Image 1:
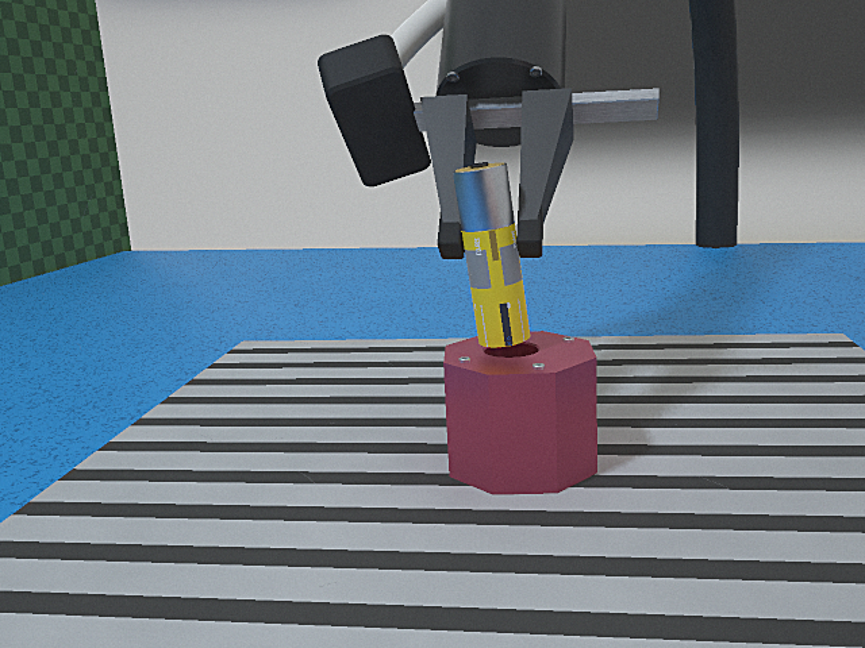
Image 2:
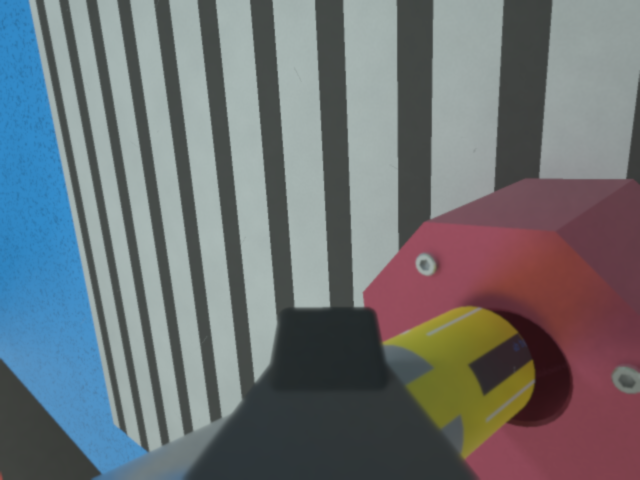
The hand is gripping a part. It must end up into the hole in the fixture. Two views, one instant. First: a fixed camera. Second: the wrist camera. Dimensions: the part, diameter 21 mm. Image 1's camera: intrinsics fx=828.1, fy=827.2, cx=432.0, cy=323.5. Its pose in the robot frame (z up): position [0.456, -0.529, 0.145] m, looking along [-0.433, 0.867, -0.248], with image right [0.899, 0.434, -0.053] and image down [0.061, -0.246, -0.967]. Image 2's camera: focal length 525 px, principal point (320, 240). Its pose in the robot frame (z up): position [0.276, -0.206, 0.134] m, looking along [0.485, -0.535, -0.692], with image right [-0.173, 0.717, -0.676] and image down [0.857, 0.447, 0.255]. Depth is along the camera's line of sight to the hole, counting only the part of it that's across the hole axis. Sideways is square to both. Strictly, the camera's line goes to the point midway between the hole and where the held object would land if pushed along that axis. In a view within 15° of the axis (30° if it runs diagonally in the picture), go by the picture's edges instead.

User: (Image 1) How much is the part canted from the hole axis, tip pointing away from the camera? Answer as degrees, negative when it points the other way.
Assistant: 1
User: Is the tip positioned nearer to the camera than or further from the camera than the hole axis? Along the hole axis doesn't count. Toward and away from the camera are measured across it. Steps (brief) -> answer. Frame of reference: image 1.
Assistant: Image 1: tip at (504, 339), hole at (511, 349)
Image 2: tip at (478, 361), hole at (506, 368)
Let g be the gap along the axis, d the offset away from image 1's camera, and s the offset to the right in image 1
s ≈ -2.6 mm
In image 1 it looks 3.8 mm out along the axis: 0.96 g + 0.28 d = 3.8
In image 2 it looks -4.1 mm across the axis (down is positive): 0.81 d + 0.59 s = -4.1
Solving: g = 4.9 mm, d = -3.2 mm
Answer: Nearer
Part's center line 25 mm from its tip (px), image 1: (495, 280)
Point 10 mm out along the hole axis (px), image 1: (510, 325)
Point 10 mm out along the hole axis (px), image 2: (481, 392)
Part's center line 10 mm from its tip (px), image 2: (450, 380)
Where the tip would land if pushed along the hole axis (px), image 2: (490, 351)
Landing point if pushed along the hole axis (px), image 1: (504, 351)
